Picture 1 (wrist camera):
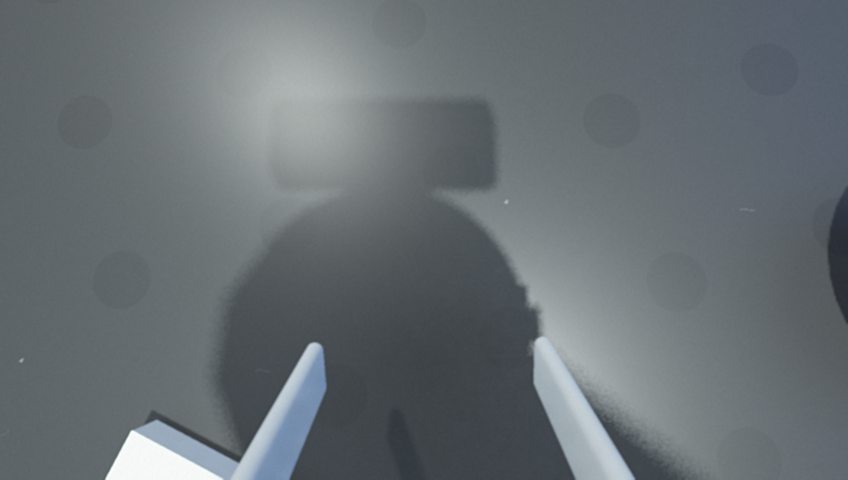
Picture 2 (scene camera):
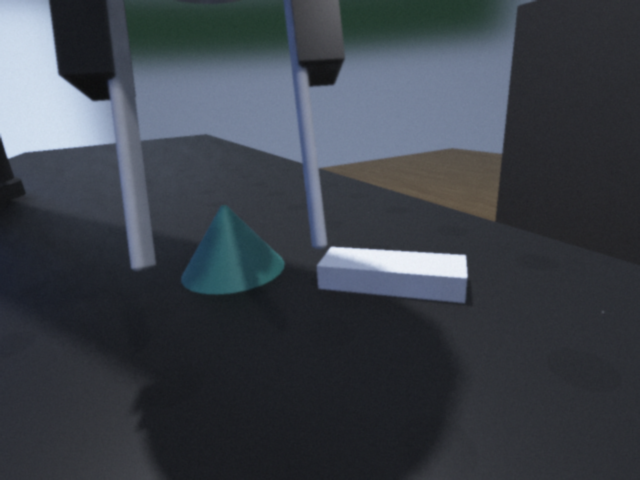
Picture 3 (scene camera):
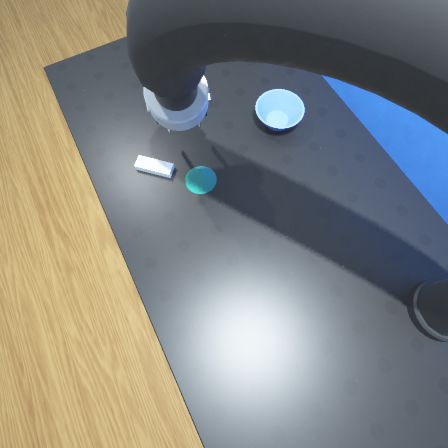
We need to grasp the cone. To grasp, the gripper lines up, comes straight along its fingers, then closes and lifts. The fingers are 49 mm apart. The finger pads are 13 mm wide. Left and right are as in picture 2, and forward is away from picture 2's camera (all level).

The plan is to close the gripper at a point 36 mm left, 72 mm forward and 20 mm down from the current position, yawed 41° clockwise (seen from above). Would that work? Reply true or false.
false
